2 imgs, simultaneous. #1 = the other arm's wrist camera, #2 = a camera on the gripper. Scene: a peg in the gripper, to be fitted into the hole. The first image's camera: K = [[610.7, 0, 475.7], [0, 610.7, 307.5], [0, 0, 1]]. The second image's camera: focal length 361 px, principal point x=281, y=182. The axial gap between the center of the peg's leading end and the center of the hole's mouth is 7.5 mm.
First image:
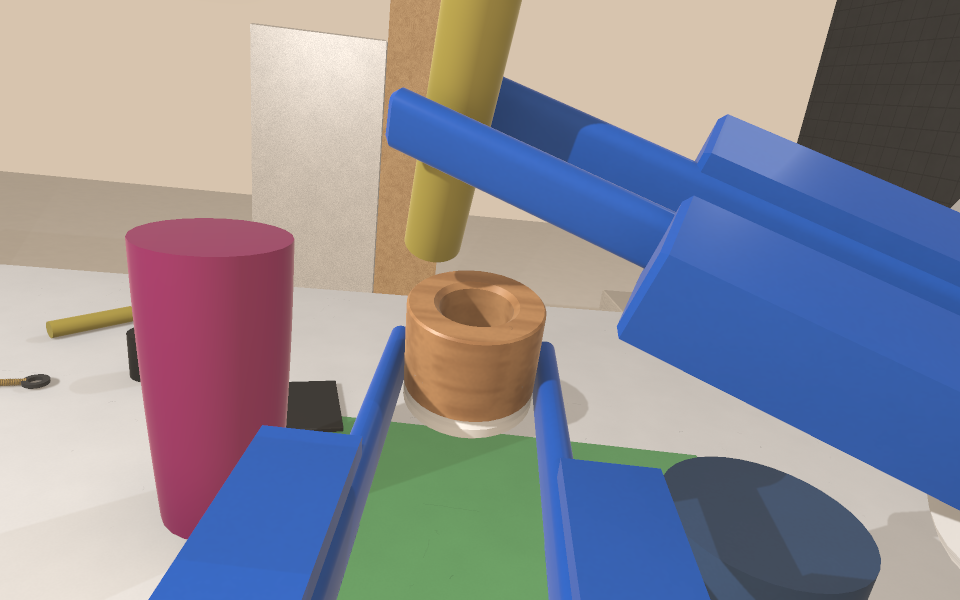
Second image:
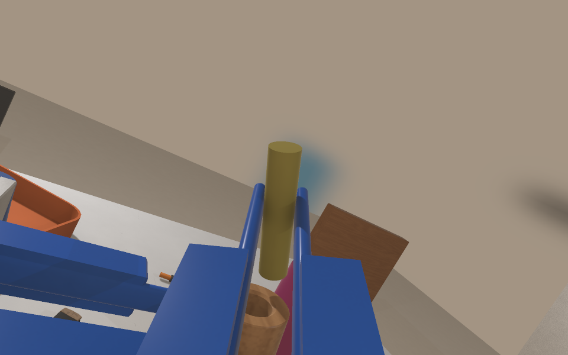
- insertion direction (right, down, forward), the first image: [-0.09, 0.85, 0.52]
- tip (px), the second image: x=273, y=271
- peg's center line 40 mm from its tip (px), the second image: x=282, y=174
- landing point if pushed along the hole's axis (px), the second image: x=267, y=288
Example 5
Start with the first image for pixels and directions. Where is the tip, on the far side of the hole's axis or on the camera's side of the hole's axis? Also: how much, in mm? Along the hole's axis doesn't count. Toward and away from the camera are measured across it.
far side, 9 mm
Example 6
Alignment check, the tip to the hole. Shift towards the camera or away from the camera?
towards
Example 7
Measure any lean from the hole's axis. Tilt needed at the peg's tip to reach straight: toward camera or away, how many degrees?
Toward, 17°
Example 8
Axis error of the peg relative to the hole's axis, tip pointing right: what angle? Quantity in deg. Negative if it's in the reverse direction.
-7
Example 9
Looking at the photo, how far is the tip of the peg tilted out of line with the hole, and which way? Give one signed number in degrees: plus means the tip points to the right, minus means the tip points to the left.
-7°
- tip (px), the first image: x=432, y=242
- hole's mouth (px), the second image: x=253, y=302
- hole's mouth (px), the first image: x=477, y=302
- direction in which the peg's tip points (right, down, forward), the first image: [-0.20, 0.65, 0.73]
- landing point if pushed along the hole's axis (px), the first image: x=430, y=276
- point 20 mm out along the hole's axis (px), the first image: x=487, y=204
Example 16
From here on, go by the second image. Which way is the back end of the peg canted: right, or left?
It's canted left.
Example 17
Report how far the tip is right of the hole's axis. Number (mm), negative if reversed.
3
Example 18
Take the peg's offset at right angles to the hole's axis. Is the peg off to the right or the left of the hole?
It's off to the right.
